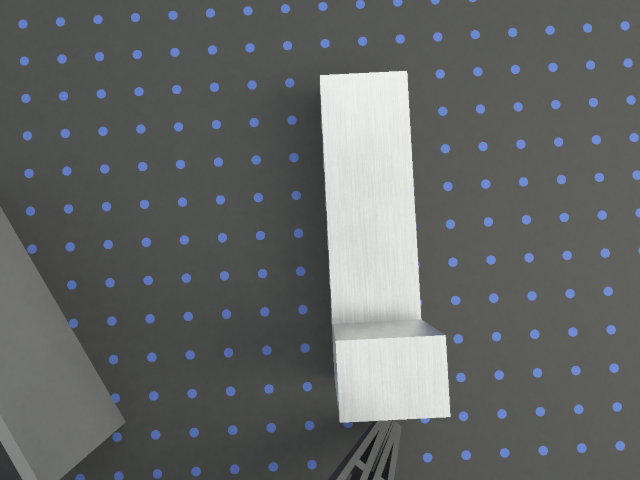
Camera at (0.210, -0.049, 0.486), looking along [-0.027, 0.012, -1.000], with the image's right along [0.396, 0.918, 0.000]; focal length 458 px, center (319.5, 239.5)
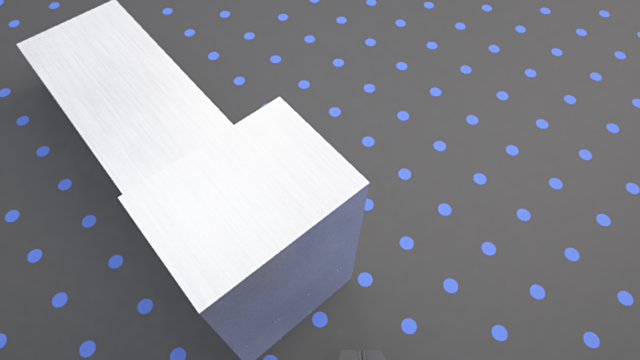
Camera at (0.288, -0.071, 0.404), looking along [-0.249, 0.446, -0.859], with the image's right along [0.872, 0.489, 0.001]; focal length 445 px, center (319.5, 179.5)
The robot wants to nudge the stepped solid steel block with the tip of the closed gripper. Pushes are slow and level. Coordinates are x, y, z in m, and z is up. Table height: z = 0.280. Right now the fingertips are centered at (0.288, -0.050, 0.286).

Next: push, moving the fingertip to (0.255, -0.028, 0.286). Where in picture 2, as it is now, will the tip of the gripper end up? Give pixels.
(292, 229)

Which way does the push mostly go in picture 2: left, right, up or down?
up

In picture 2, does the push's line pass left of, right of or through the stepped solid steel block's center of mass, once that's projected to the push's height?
Right of it

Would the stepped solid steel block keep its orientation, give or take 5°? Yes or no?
No

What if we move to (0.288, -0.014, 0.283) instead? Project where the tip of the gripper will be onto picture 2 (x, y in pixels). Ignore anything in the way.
(416, 244)
